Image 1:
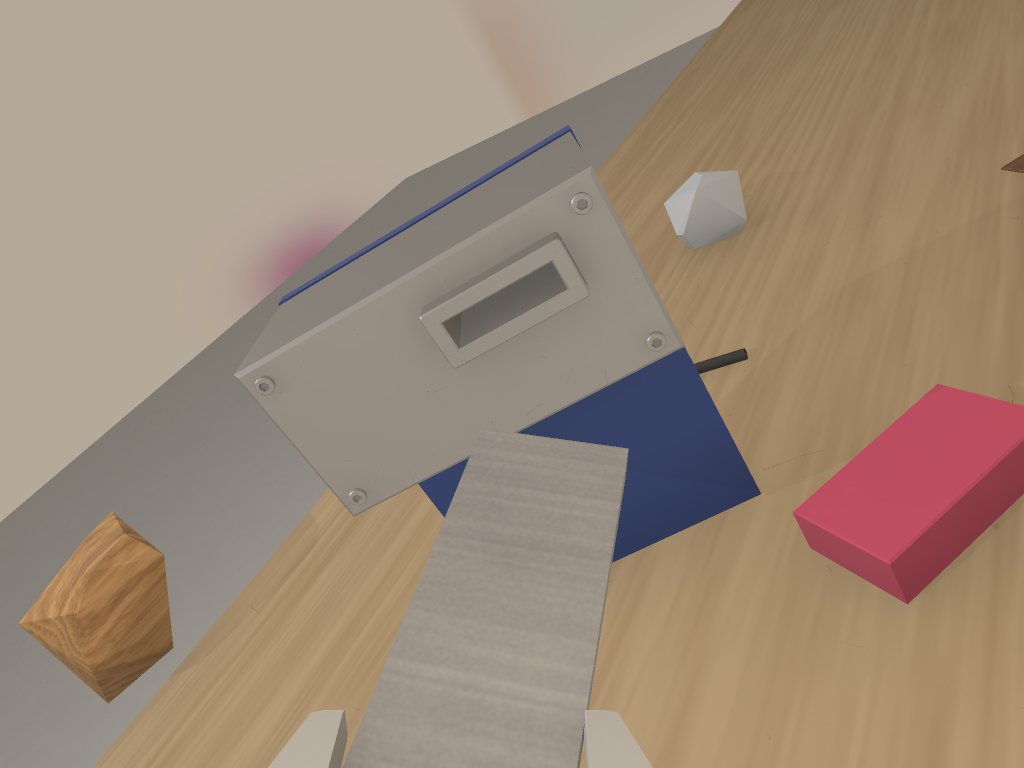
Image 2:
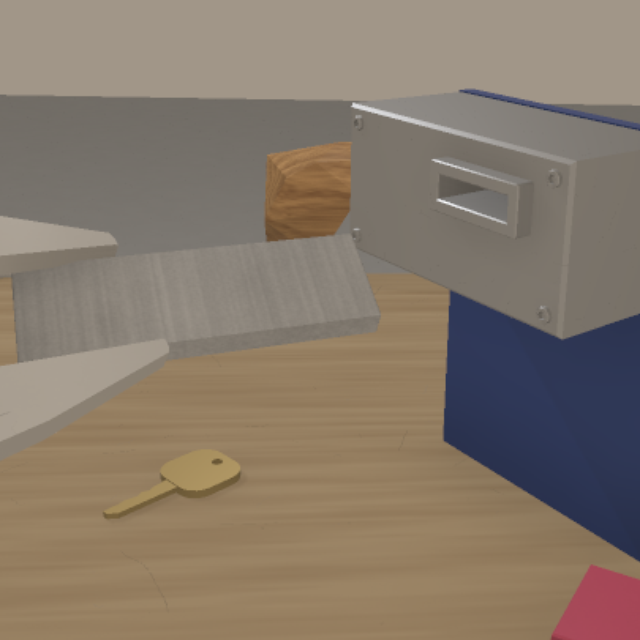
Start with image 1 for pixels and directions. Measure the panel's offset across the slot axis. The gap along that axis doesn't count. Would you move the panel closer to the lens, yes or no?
Yes

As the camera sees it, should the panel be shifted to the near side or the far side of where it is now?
the near side

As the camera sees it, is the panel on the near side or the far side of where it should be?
the far side

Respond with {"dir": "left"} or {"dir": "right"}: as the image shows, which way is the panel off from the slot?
{"dir": "right"}

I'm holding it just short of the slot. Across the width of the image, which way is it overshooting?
To the right.

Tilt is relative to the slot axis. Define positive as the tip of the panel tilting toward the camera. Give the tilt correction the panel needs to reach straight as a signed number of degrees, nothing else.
-8.2

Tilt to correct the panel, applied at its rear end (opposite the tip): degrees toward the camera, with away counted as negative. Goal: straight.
8.2°

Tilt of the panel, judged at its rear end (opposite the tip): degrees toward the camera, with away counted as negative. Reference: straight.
-8.2°

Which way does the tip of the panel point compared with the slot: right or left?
Right

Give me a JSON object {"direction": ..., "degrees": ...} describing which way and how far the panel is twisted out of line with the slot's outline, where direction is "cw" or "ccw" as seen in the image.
{"direction": "cw", "degrees": 30.2}

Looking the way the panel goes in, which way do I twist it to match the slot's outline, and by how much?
Counterclockwise, 30.2°

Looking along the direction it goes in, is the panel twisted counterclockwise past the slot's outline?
No.
